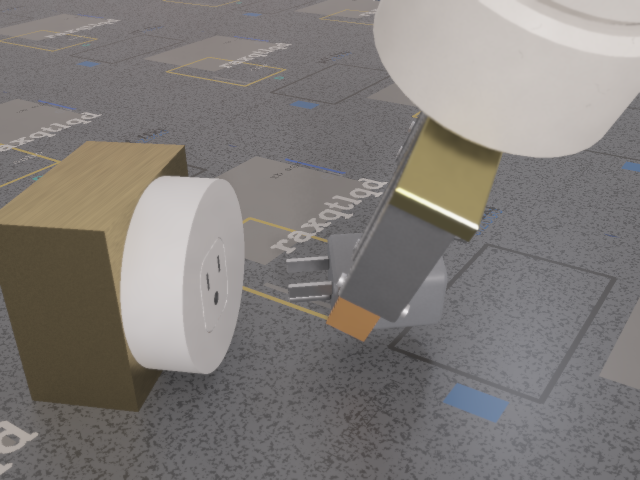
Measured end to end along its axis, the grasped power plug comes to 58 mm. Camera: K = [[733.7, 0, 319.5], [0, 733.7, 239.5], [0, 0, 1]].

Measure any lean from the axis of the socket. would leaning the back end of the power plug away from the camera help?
no
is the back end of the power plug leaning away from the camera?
yes
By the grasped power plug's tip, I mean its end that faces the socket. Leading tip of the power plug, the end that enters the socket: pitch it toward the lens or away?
Away
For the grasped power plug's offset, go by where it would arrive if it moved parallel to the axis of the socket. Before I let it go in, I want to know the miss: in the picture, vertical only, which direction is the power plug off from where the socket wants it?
Up
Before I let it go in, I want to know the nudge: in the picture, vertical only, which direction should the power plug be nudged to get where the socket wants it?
Down
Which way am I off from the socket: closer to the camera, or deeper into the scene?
Deeper into the scene.
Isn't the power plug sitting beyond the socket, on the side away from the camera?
Yes
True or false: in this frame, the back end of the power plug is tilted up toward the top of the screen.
True
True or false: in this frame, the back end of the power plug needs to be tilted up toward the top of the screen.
False
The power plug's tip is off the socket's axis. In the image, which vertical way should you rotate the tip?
Up
